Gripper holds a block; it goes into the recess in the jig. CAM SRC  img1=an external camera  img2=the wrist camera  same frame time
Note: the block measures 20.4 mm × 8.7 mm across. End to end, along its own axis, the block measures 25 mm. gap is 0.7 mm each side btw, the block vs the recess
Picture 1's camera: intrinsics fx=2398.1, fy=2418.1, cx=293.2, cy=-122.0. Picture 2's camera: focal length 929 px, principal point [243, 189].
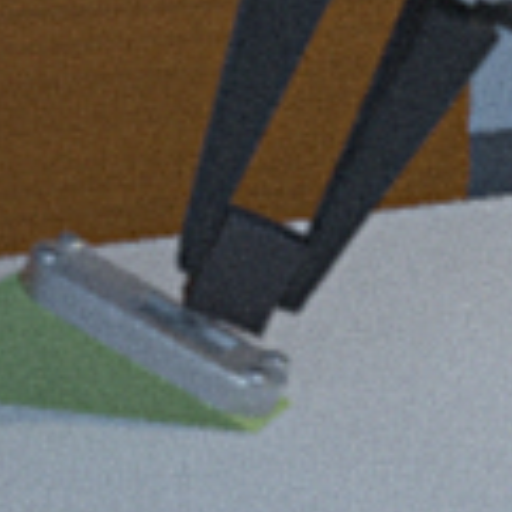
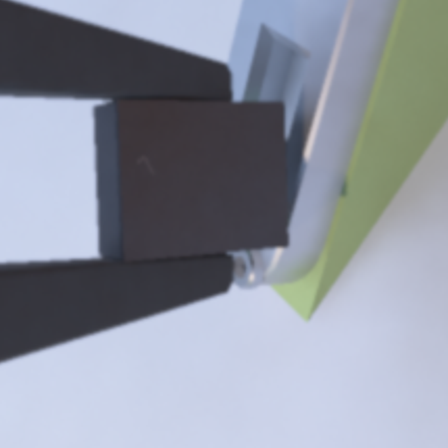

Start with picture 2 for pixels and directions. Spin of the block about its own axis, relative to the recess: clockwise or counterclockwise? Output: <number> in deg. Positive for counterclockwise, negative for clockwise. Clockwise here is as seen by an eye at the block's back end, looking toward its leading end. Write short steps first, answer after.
Across its leading end, its midline runs from [270, 103] to [274, 245]
Matched to the recess, that would run from [286, 108] to [258, 236]
So it's rolled about 26° counterclockwise
Answer: 26
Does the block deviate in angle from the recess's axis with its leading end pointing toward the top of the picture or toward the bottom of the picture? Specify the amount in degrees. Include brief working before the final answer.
Leading end at [272, 174]
20 mm back along its center line: [143, 179]
If it were straight, that would be at [147, 174]
The difference has a component of 5.2 px toward the bottom of the picture
At about 7.54 px/mm, that's 5.2 / 7.54 = 0.7 mm
Its back end leans asin(0.7 / 20) = 2° that way, so its leading end points toward the top of the picture
Answer: 2° up
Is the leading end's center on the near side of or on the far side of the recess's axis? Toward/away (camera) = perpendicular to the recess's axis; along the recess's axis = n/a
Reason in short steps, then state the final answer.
Picture 2: leading end at [272, 174], recess at [264, 117]
Picture 1: leading end at [220, 314], recess at [183, 323]
Let g be the gap along the axis, d the offset away from picture 2's camera, and s the offset downward in picture 2
s ≈ 8.3 mm
In picture 2 it looks -1.5 mm out along the axis: 0.83 g + 0.56 d - 0.02 s = -1.5
In picture 1 it looks 5.3 mm out along the axis: 0.94 g - 0.34 d + 0.06 s = 5.3
Solving: g = 2.8 mm, d = -6.5 mm
Answer: near side
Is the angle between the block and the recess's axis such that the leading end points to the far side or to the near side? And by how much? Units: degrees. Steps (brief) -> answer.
If it were straight, the block would be seen about 55° from end-on
It's seen about 59° from end-on
Its back end leans 59 - 55 = 4° to the far side, so its leading end points to the near side
Answer: 4° to the near side
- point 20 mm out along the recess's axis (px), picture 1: [218, 246]
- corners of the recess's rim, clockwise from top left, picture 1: [135, 304], [151, 295], [230, 341], [216, 351]
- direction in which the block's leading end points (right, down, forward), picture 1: [-0.44, 0.87, 0.23]
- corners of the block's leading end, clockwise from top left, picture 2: [255, 105], [285, 100], [290, 247], [259, 243]
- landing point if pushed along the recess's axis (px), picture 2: [288, 174]
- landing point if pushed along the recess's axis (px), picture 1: [215, 325]
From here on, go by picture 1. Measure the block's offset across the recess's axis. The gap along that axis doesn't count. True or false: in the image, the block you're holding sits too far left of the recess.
False
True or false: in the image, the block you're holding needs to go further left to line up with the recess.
True
